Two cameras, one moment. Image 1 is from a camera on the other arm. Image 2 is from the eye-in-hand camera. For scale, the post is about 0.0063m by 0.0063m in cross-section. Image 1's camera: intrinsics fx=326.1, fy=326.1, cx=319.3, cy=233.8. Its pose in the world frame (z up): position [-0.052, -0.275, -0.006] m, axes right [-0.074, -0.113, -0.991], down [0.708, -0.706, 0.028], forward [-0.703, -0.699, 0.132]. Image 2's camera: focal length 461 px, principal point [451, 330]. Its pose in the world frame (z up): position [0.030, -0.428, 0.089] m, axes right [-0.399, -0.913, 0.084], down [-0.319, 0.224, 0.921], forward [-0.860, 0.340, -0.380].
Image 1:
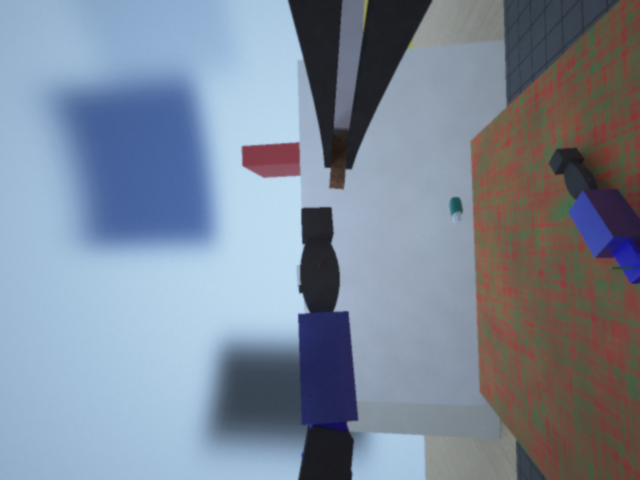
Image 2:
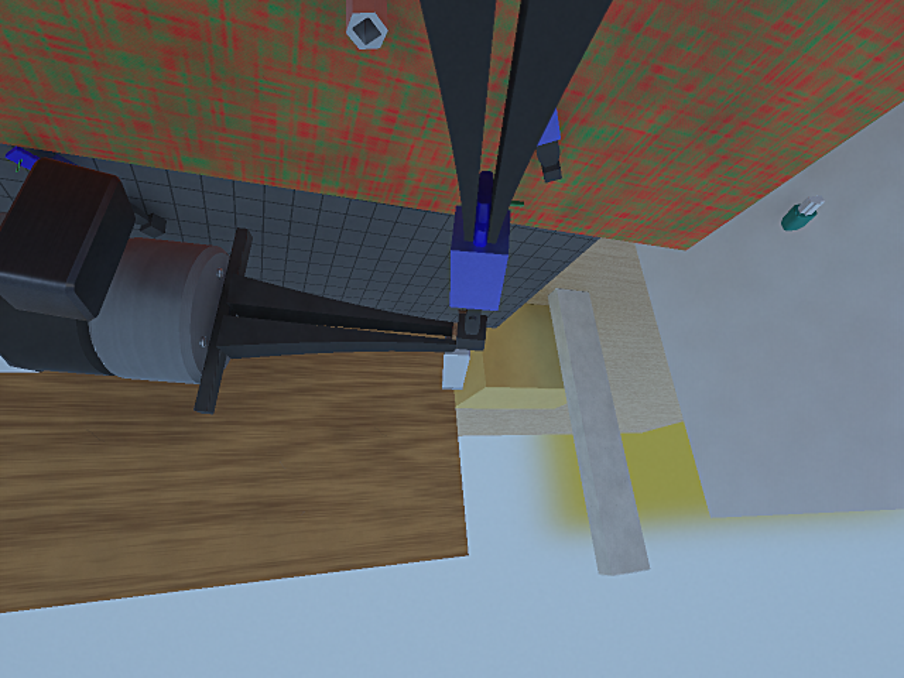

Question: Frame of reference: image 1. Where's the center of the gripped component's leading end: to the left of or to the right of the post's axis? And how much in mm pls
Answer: 7.7 mm left
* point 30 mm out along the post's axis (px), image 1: [331, 254]
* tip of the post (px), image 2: [459, 329]
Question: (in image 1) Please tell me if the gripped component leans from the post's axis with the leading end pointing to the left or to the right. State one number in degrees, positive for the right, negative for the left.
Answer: -8.1
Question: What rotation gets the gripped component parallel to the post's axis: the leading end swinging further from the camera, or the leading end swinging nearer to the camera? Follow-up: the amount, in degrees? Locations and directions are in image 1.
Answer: 1.9° nearer
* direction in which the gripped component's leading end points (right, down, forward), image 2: [-0.01, 0.46, 0.89]
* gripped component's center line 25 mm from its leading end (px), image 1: [319, 271]
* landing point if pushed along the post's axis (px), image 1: [318, 189]
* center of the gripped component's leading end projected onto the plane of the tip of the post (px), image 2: [469, 345]
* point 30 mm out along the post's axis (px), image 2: [462, 305]
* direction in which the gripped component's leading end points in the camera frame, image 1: [-0.06, -0.93, 0.36]
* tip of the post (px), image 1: [336, 185]
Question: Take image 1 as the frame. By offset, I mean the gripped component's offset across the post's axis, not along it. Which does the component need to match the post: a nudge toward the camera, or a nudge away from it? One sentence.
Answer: It needs a nudge toward the camera.
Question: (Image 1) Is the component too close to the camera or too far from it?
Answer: Too far
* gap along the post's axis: 11.2 mm
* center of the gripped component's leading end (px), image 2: [470, 338]
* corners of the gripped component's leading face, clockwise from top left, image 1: [300, 207], [331, 206], [329, 219], [301, 220]
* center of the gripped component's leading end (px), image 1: [315, 213]
